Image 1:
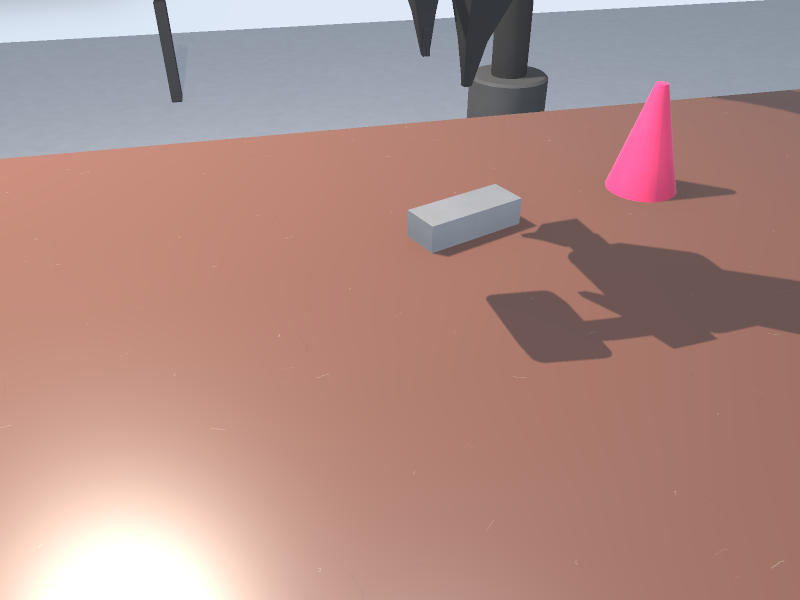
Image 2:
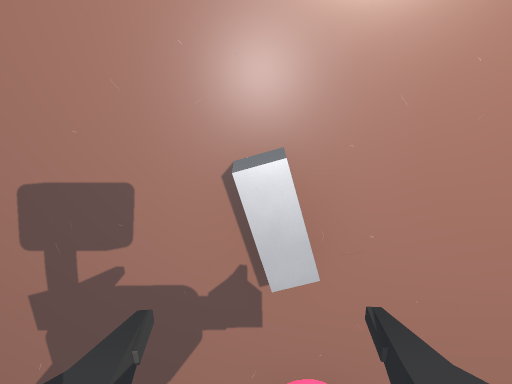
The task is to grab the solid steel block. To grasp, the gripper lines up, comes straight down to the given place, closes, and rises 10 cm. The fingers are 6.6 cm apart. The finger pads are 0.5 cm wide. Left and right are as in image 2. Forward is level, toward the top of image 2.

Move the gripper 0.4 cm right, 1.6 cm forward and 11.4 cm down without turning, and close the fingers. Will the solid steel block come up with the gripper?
No

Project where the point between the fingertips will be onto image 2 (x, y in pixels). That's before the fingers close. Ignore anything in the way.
(263, 156)

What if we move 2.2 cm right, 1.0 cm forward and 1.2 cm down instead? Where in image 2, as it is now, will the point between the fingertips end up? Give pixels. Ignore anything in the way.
(325, 264)

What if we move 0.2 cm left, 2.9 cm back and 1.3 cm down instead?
(253, 352)

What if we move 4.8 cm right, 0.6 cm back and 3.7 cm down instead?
(377, 264)

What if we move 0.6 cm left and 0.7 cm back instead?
(239, 332)
